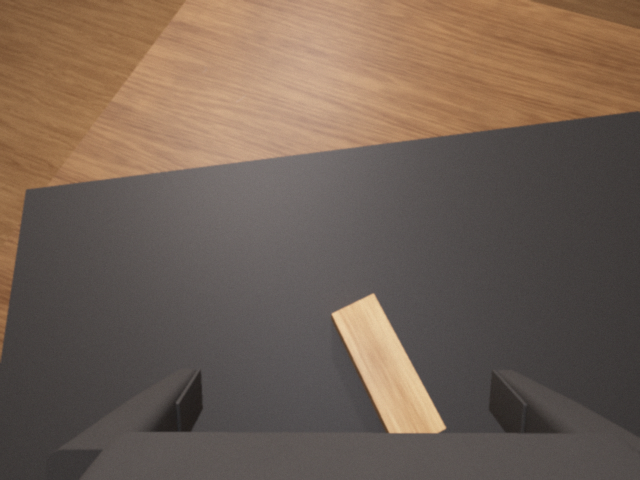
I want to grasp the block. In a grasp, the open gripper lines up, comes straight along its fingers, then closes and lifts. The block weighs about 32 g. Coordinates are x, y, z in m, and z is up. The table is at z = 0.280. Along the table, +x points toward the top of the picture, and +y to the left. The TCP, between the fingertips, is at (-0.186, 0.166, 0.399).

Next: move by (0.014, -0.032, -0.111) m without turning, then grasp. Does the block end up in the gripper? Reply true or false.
true

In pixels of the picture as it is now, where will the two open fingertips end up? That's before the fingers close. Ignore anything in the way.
(302, 363) and (461, 364)

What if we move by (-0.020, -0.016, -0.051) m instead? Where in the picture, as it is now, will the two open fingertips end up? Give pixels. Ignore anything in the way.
(263, 433) and (483, 433)

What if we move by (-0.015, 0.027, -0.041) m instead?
(165, 422) and (397, 423)

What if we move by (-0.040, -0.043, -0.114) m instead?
(319, 456) and (490, 456)

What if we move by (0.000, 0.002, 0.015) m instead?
(181, 389) and (501, 390)
